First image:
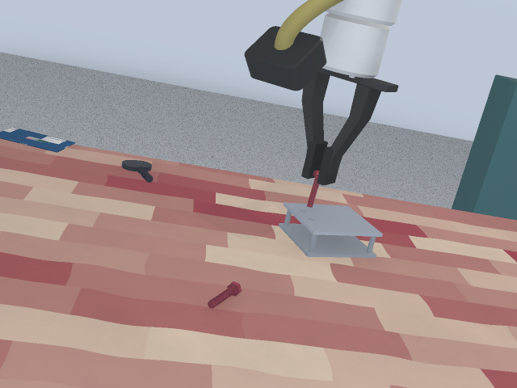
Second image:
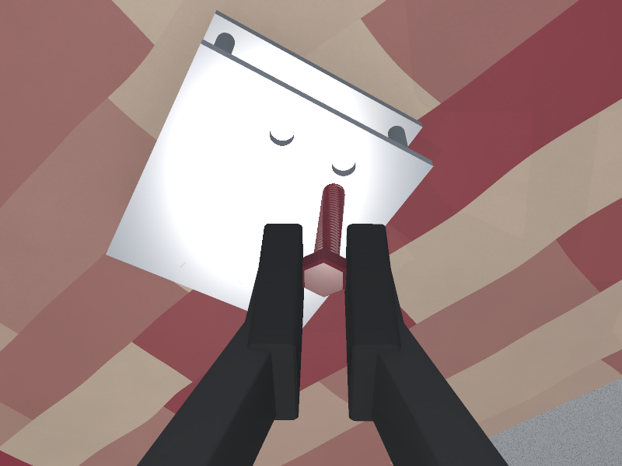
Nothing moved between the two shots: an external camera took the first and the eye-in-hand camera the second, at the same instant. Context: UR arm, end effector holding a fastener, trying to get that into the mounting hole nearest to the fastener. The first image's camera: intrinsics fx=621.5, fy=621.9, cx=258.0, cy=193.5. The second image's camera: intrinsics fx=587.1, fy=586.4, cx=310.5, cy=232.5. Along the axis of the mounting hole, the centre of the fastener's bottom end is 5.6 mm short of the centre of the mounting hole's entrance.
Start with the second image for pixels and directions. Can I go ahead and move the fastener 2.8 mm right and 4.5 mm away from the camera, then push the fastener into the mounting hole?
Not yet. That move goes the wrong way. Swing the fastener's back end 4.0 degrees right and 2.4 degrees away from the camera, pivoting on its leading end. Shift the fastener 2.8 mm right and 4.5 mm towards the camera. Then guide it straight in.
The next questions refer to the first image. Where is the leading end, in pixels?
(309, 206)
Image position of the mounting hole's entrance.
(303, 211)
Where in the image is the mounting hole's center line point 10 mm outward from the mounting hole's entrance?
(305, 201)
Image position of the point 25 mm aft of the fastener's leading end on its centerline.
(316, 182)
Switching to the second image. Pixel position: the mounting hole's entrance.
(343, 166)
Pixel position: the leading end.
(333, 192)
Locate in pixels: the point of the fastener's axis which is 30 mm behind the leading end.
(325, 264)
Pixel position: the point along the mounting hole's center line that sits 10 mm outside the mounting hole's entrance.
(344, 186)
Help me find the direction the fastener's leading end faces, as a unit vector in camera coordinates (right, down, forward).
[0.09, -0.58, 0.81]
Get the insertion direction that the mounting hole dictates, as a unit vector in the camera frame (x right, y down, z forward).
[0.02, -0.61, 0.79]
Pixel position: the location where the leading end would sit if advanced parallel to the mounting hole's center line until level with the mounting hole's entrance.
(333, 180)
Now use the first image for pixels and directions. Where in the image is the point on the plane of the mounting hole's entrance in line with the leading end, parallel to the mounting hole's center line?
(308, 211)
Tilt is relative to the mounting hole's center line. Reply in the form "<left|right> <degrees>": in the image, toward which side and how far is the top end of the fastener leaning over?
right 2.5
